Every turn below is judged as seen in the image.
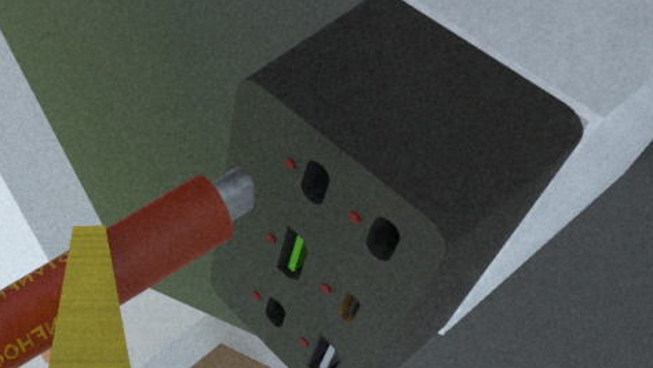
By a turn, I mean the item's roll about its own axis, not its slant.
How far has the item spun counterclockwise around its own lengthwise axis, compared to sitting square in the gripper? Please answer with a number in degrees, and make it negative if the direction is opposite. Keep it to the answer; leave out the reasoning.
8.6
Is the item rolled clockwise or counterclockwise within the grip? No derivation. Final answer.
Counterclockwise
